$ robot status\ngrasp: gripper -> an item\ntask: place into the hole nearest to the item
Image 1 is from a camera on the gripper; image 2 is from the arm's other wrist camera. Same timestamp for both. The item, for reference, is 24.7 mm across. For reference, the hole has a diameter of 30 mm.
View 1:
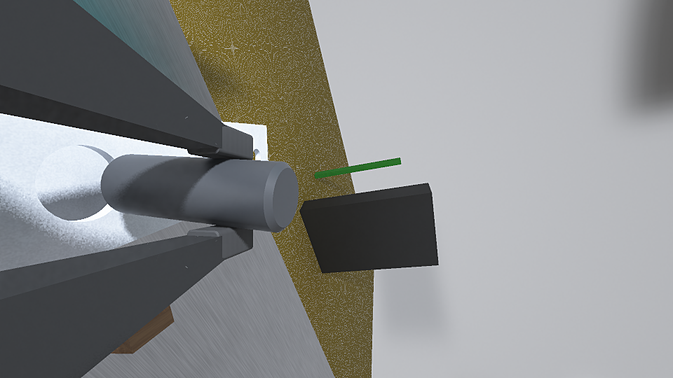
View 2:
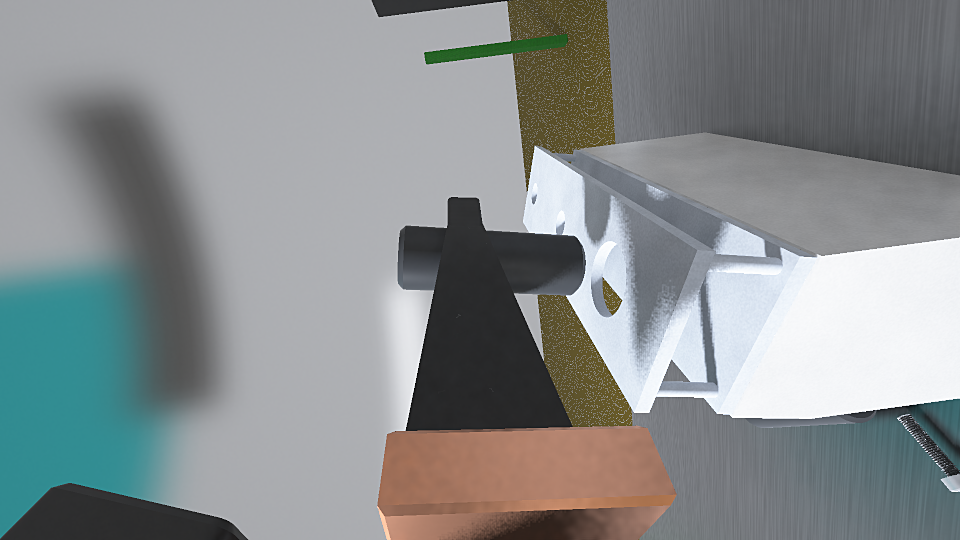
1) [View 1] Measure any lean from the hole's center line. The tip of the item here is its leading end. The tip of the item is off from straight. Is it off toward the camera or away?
away
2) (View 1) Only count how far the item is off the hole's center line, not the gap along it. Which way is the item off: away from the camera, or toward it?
away
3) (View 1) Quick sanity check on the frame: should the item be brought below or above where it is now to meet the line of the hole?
Below
